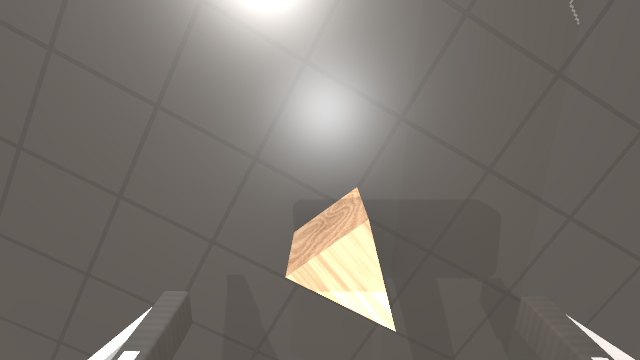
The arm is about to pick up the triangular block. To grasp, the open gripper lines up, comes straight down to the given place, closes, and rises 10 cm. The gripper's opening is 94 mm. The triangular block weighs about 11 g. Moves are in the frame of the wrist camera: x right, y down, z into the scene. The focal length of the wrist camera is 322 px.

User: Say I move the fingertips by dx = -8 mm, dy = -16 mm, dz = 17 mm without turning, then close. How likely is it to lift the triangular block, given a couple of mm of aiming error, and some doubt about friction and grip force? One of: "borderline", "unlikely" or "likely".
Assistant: borderline

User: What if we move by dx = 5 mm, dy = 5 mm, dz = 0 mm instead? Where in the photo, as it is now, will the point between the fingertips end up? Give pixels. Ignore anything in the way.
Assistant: (370, 328)
